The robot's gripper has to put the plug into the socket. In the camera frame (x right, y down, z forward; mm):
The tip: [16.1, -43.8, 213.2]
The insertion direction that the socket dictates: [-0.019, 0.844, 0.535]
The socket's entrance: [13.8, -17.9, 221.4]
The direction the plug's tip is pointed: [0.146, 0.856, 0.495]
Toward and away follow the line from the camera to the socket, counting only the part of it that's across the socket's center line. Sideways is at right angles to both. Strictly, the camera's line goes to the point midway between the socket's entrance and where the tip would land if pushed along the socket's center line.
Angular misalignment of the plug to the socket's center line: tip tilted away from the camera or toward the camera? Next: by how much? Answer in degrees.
2 degrees toward
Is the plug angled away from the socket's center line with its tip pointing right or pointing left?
Right
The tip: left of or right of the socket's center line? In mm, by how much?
1.2 mm right
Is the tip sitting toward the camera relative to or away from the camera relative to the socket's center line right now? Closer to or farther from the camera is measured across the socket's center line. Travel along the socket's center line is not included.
Away
